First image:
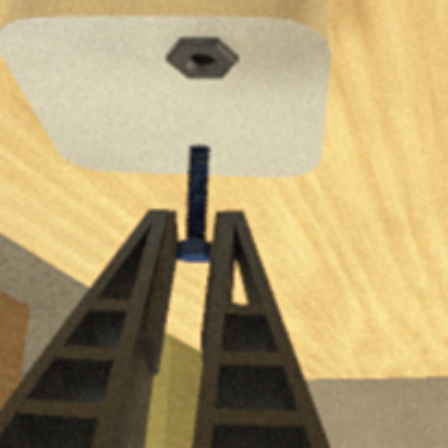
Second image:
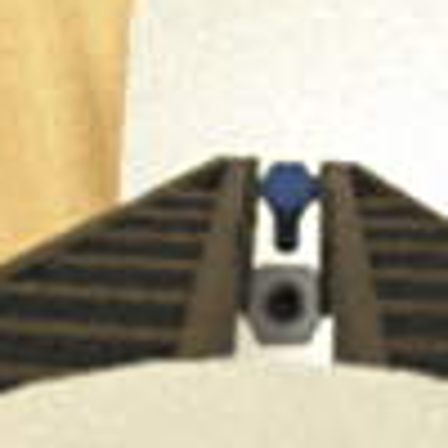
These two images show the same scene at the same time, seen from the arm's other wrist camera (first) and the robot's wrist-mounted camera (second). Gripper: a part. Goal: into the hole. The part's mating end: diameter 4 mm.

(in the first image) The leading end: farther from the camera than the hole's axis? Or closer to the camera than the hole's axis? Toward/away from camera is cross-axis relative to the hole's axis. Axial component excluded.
farther
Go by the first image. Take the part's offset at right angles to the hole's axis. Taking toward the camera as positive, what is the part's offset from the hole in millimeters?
-5.3 mm
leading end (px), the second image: [286, 242]
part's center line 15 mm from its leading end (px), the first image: [196, 232]
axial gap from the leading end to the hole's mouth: 13.8 mm
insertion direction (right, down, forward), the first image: [0.04, -0.92, 0.39]
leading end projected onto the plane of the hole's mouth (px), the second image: [282, 262]
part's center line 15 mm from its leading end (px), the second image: [288, 198]
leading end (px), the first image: [199, 147]
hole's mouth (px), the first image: [201, 63]
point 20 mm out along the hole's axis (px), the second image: [291, 276]
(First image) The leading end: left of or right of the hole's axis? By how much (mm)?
right, 1.3 mm
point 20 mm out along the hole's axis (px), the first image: [190, 166]
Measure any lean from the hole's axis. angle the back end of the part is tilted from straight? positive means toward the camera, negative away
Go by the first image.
-8°
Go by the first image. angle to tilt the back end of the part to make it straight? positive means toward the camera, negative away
+8°
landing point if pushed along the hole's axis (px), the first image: [206, 79]
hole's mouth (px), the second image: [285, 303]
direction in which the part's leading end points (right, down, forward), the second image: [-0.11, 0.53, 0.84]
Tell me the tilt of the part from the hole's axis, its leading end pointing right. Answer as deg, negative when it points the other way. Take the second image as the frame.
2
